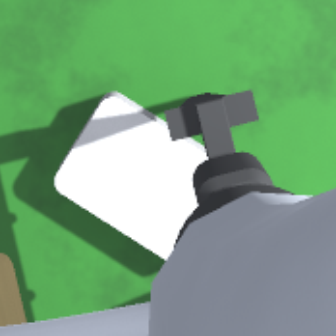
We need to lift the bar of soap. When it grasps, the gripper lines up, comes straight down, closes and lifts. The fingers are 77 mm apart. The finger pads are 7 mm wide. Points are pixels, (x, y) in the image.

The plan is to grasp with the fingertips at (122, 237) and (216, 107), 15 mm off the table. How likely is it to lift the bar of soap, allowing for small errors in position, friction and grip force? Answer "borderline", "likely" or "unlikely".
likely
